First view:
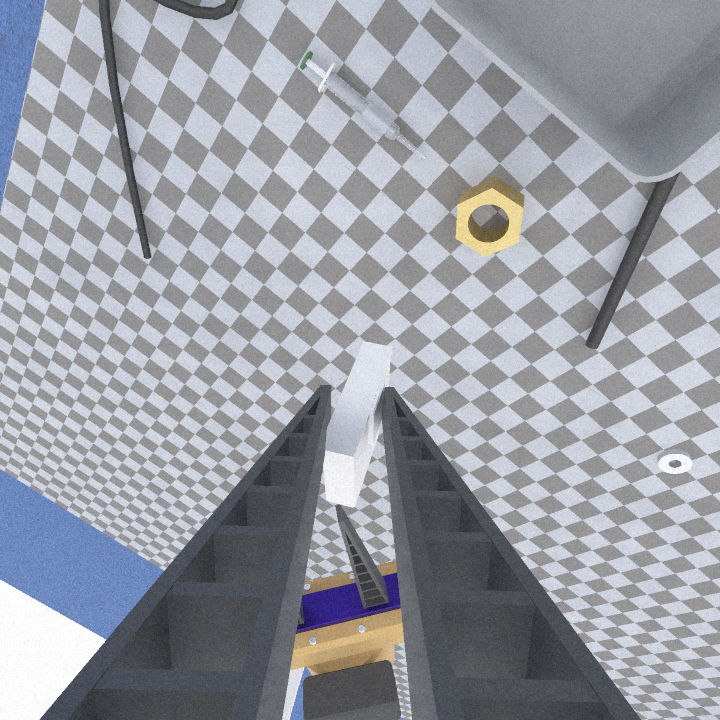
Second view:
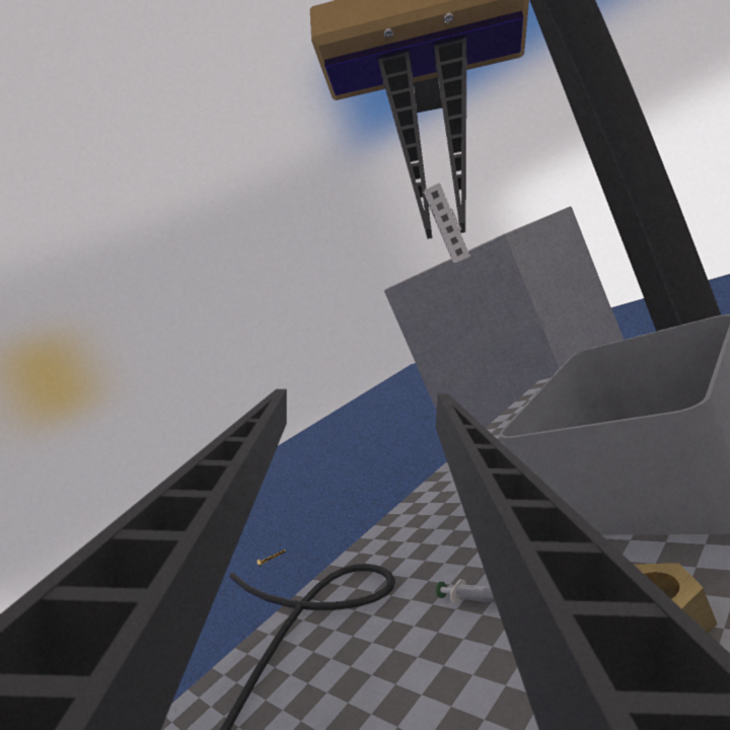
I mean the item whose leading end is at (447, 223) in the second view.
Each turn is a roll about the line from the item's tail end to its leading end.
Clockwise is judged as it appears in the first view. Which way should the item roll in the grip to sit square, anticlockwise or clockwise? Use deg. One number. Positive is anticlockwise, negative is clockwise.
15
